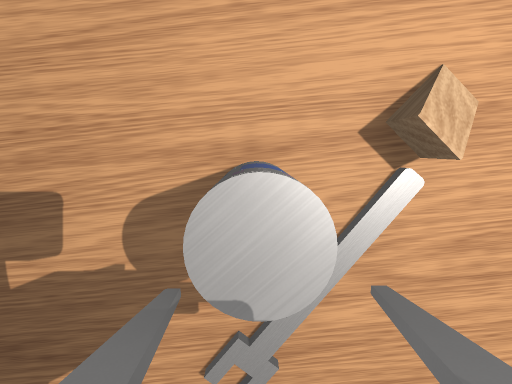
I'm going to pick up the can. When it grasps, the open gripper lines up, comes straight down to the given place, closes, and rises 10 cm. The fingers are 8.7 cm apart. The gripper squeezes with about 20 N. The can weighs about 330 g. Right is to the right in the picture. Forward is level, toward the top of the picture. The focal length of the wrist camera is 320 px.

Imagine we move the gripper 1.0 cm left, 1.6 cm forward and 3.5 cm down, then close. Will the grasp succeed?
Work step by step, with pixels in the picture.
Open fingertips: [175, 237] and [331, 235]
Their height above the table: 8.0 cm
Way in: clear.
The fingers overlap it by 4.2 cm from their tips.
Width at the pads: 6.5 cm
Once gripped, the pads press on it about 5° from head-on.
Weight: about 330 g
Center of mass: [257, 218], 0.6 cm horizontally from the middle of where it's gripped
The pads can hold that.
Answer: Yes

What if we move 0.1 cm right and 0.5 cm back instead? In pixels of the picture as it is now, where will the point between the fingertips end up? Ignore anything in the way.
[278, 300]

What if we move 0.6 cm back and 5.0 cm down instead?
[270, 264]

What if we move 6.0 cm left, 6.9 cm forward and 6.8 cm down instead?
[174, 140]

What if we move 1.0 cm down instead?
[274, 281]
